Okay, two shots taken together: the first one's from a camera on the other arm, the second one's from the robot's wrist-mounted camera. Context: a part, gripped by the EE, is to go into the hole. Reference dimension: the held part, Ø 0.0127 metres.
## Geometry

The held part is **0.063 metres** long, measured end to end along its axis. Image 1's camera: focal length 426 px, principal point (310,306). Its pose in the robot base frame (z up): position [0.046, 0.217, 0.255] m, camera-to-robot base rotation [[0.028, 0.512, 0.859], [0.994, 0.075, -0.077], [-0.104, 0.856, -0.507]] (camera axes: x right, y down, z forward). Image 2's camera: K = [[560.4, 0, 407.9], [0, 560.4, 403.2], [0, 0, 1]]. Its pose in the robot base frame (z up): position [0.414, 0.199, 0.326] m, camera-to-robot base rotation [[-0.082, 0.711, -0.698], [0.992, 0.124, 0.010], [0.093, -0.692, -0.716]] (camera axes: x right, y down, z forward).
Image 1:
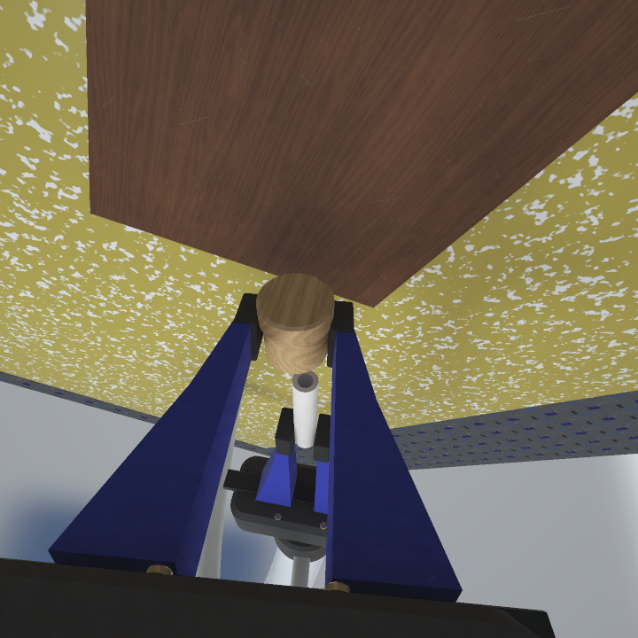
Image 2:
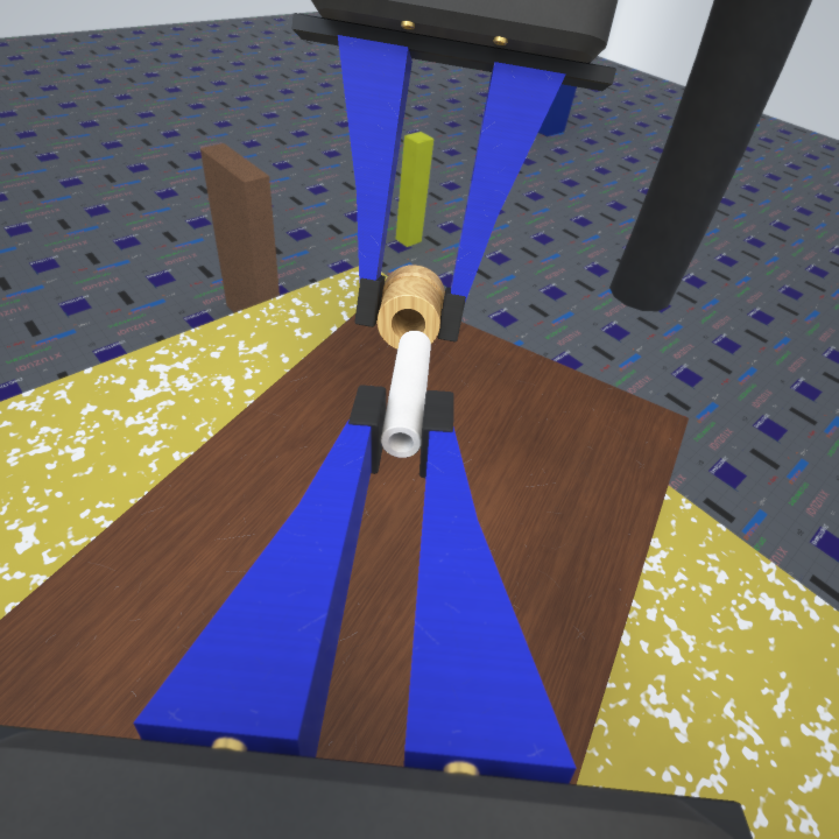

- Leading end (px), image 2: (414,345)
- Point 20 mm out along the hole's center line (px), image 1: (297,372)
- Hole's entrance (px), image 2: (408,324)
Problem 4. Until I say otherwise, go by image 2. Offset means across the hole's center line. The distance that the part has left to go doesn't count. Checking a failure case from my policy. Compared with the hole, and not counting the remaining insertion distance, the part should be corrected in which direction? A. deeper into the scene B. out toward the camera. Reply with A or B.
A
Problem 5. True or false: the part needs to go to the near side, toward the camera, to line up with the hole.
False
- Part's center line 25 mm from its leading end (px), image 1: (305,406)
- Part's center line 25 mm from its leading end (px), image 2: (410,377)
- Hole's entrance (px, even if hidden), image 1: (296,347)
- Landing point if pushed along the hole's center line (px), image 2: (418,320)
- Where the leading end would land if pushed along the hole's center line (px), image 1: (305,353)
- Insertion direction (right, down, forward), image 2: [0.08, -0.56, 0.82]
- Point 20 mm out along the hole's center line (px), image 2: (404,346)
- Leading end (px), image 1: (305,380)
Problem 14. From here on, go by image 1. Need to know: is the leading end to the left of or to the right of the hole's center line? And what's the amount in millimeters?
Right, 3.8 mm
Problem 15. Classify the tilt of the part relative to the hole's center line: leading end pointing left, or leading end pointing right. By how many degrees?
0°
